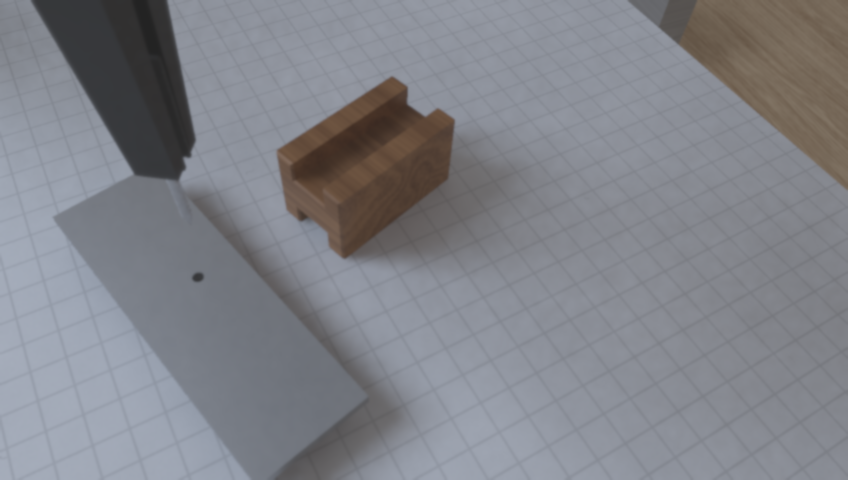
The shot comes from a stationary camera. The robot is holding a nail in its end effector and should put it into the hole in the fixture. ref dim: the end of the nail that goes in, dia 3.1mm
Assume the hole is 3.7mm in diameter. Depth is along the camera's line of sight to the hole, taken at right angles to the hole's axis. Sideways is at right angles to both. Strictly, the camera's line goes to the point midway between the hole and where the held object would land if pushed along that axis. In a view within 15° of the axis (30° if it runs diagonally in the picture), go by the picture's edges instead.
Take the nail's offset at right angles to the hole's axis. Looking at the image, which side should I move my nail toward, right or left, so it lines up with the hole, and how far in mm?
Left, 3 mm
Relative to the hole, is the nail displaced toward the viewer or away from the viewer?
Away from the viewer
